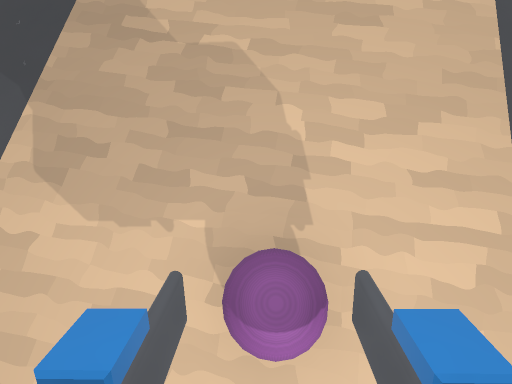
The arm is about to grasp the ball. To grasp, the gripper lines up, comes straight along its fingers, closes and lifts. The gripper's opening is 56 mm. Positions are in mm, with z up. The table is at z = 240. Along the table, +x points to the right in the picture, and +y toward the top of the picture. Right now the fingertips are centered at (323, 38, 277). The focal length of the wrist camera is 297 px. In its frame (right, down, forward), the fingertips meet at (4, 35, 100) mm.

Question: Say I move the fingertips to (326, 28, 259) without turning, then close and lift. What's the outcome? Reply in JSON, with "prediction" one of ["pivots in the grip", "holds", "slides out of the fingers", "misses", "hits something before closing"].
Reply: {"prediction": "holds"}

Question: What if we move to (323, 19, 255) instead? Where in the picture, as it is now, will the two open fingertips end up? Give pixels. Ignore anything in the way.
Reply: (197, 347) and (342, 348)

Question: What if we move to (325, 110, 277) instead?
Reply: (202, 112) and (338, 109)

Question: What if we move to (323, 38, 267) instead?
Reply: (193, 296) and (344, 296)

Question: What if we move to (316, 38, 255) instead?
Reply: (180, 295) and (318, 295)

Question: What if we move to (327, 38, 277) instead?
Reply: (196, 296) and (364, 296)

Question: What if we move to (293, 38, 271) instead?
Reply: (106, 296) and (261, 296)

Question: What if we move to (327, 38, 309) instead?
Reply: (166, 298) and (406, 297)

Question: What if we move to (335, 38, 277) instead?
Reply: (219, 296) and (387, 296)
